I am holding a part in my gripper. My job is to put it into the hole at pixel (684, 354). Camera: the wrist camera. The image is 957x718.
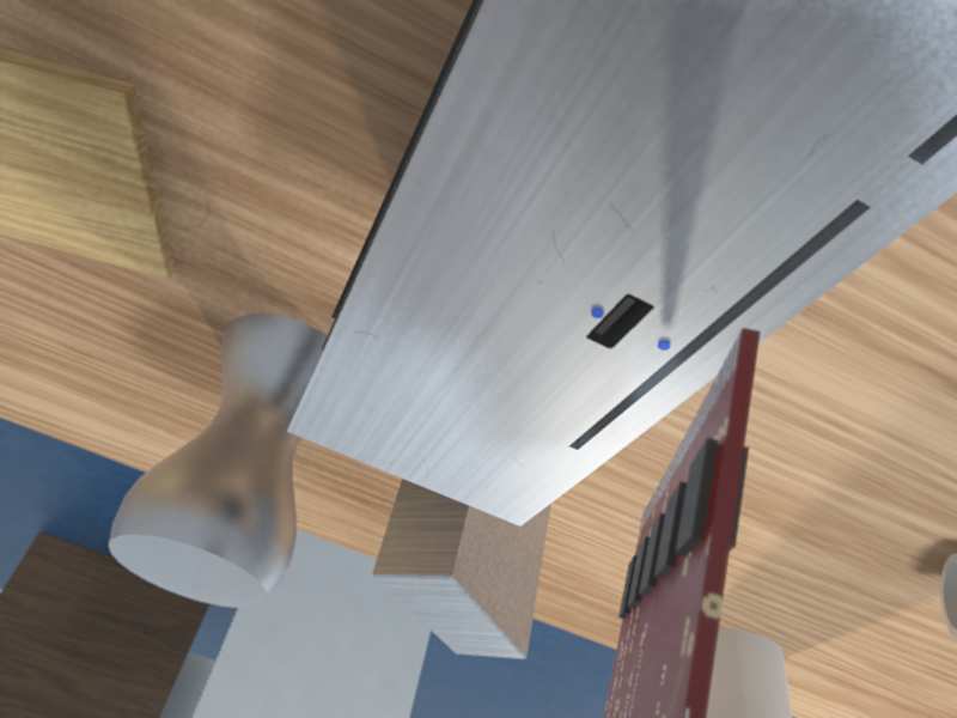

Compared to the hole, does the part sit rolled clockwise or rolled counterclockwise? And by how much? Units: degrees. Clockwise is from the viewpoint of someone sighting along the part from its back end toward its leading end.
25° counterclockwise

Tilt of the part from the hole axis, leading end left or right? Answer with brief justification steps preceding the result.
Leading end at (682, 451)
30 mm back along its center line: (640, 689)
If it were straight, that would be at (673, 684)
The difference has a component of 34.3 px left
At about 9.25 px/mm, that's 34.3 / 9.25 = 3.7 mm
Its back end leans asin(3.7 / 30) = 7° that way, so its leading end points right
=> Right

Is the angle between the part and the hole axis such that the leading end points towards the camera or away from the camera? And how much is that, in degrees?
14° towards

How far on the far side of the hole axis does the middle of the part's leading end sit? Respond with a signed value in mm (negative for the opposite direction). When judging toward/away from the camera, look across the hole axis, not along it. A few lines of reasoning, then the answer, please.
Leading end at (682, 451), hole at (684, 354)
Gap along the axis ≈ 23.3 mm
Pushed straight in, it lands at (687, 323)
Its miss has a component of 30.4 px towards the camera
Scale that way ≈ 4.29 px/mm
Offset = 30.4 / 4.29 = 7.1 mm
=> -7.1

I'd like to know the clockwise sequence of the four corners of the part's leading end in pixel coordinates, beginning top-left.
(738, 333), (756, 337), (653, 513), (643, 511)

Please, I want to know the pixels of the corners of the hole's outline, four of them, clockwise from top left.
(570, 444), (851, 203), (865, 211), (579, 448)

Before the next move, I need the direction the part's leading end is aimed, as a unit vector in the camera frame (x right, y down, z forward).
[0.27, -0.88, 0.39]

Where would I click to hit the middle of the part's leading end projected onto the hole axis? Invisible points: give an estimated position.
(679, 479)
